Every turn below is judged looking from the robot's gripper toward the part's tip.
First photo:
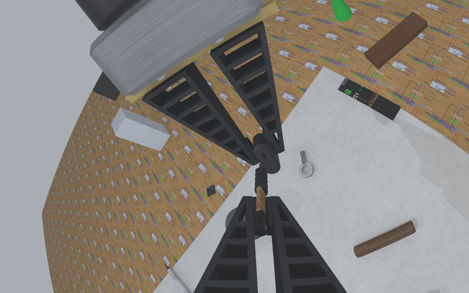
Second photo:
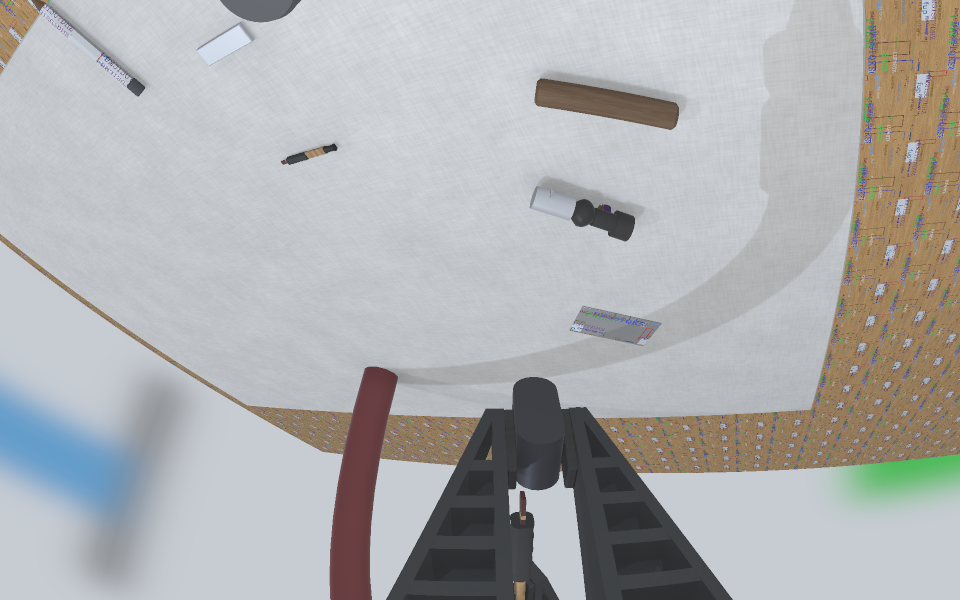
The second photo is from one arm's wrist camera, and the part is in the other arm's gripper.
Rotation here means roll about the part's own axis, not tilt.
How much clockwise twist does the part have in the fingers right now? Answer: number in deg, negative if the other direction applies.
-28
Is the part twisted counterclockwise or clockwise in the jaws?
Counterclockwise
